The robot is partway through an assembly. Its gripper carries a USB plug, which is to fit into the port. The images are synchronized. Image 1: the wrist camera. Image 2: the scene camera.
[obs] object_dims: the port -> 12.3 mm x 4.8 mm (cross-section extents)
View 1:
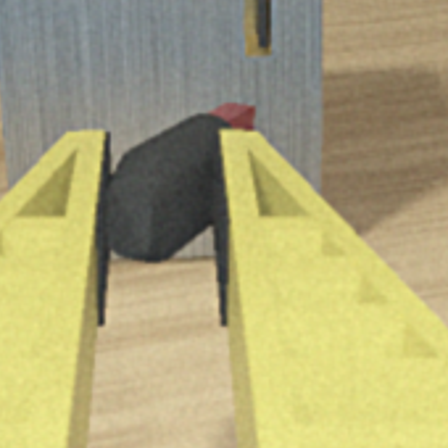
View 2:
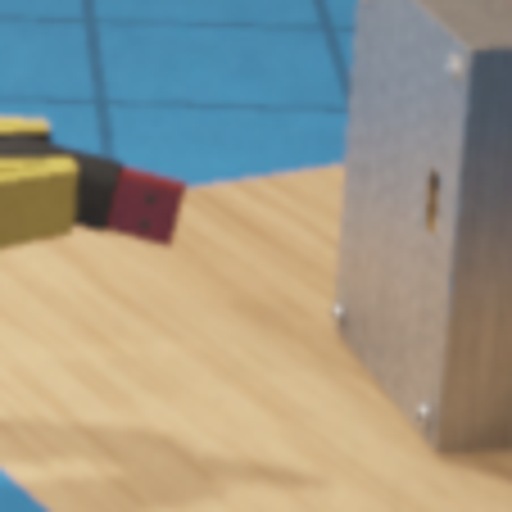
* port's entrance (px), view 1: [258, 23]
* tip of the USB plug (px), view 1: [238, 145]
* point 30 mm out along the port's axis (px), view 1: [272, 84]
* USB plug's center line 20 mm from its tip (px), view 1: [185, 180]
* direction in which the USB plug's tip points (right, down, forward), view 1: [0.39, -0.17, 0.90]
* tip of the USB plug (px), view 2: [179, 215]
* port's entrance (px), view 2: [432, 201]
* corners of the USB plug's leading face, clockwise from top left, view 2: [188, 181], [173, 239], [170, 248], [185, 190]
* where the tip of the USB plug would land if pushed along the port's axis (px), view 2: [419, 203]
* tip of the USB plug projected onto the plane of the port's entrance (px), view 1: [223, 39]

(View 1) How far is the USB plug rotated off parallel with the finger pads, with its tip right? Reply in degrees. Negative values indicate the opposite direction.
23

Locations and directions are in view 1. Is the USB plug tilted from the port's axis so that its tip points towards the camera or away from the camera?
away

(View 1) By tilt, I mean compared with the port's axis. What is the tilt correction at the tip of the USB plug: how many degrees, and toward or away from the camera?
14° toward the camera

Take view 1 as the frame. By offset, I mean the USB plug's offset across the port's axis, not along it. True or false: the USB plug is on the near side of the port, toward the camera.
False

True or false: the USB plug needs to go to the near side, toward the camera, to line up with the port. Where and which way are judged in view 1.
True

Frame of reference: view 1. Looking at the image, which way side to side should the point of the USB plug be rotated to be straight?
Left

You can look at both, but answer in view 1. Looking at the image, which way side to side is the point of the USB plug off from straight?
Right
